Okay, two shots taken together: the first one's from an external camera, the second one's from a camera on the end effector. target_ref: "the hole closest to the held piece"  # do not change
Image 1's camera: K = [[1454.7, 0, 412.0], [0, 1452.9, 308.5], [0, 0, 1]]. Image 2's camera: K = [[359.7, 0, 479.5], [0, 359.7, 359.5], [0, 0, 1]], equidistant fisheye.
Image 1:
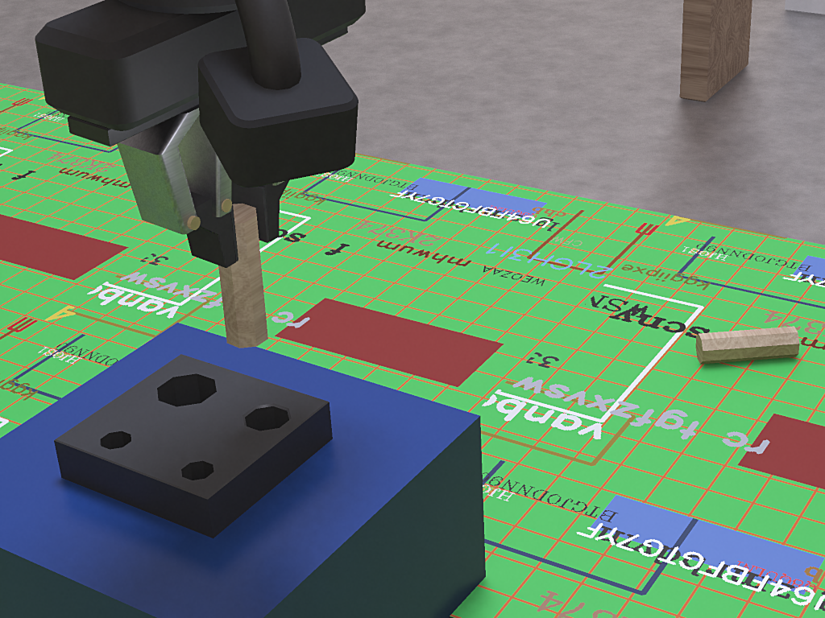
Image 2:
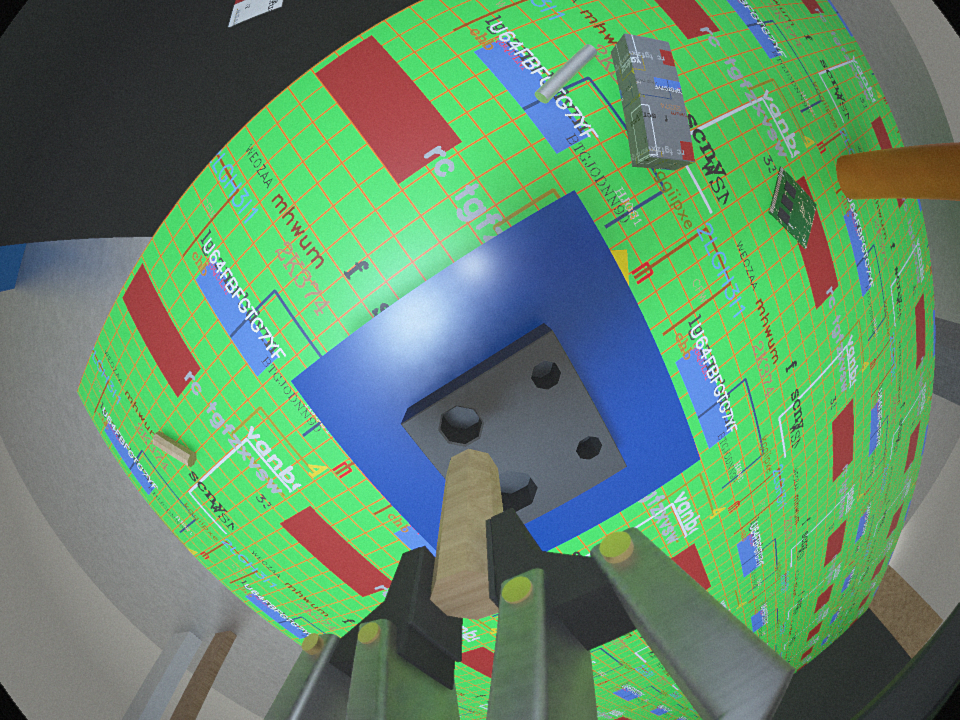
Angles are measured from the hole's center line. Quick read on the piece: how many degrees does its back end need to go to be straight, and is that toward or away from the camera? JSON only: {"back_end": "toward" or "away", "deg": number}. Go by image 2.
{"back_end": "away", "deg": 2.6}

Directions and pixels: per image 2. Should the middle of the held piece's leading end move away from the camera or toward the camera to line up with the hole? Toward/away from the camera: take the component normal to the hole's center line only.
Away

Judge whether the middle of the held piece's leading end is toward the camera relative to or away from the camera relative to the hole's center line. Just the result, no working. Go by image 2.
Toward

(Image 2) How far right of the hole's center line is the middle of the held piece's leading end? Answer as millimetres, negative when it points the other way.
4.3

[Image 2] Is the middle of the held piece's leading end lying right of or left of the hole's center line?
Right

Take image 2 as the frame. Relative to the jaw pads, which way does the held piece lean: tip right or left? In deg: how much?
0.0°

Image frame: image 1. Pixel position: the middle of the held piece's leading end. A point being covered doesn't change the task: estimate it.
[247, 336]

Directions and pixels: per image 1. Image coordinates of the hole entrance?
[266, 416]

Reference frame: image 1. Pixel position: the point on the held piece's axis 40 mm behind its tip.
[237, 238]

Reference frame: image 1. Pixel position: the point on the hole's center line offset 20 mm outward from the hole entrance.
[261, 371]

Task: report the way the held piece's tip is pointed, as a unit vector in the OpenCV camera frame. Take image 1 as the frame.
[0.03, 0.86, 0.52]

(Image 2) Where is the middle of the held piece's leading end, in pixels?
[472, 471]

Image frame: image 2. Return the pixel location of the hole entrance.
[461, 426]

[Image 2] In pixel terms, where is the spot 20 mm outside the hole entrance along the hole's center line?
[459, 451]

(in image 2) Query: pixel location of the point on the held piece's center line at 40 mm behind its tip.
[471, 563]

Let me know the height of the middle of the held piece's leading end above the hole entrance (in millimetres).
37.4 mm

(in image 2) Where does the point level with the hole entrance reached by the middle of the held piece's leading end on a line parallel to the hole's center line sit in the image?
[472, 420]

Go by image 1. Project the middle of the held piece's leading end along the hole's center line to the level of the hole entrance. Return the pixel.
[257, 423]
